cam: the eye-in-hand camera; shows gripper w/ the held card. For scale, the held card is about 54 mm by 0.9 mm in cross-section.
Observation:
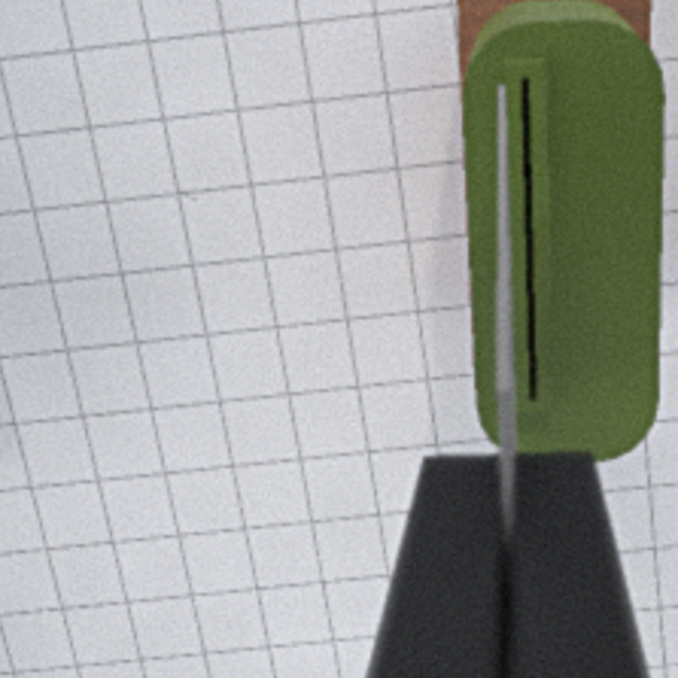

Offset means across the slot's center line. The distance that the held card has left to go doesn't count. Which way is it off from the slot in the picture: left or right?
Left

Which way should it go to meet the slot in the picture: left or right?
Right

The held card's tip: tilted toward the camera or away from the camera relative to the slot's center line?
Toward

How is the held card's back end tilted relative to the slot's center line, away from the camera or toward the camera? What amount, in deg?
7° away
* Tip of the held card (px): (507, 254)
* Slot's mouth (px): (529, 247)
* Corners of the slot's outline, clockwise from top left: (521, 84), (529, 83), (536, 394), (529, 395)
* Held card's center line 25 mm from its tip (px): (508, 328)
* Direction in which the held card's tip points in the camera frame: [-0.01, -0.49, 0.87]
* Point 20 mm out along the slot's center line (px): (531, 286)
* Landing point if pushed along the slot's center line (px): (507, 243)
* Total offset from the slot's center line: 3.6 mm
